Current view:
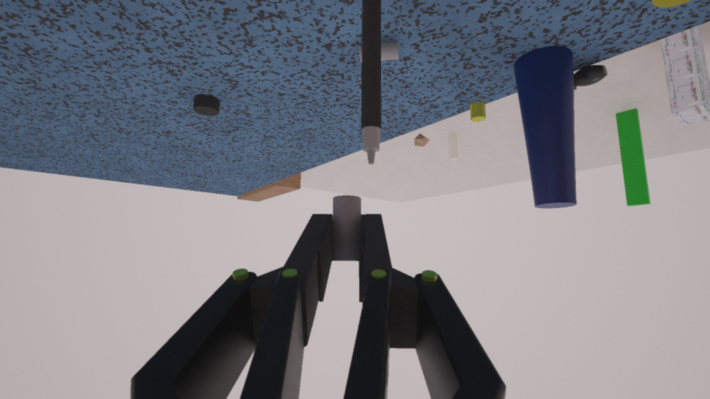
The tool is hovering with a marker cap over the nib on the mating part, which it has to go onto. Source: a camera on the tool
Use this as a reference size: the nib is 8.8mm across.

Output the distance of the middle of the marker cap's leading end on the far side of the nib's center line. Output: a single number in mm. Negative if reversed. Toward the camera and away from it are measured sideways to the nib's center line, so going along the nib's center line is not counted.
0.5
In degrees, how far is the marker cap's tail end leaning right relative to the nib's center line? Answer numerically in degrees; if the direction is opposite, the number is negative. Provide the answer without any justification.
0
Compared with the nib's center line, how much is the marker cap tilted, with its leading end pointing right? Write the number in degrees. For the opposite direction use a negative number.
0
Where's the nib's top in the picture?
(371, 163)
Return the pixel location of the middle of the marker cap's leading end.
(347, 197)
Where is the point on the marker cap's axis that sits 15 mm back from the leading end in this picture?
(346, 229)
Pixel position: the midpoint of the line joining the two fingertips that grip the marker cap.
(347, 234)
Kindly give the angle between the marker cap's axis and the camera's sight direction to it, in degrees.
80
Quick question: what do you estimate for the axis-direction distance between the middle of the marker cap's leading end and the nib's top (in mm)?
16.5
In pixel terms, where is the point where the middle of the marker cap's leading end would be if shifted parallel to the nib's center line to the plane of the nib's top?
(347, 164)
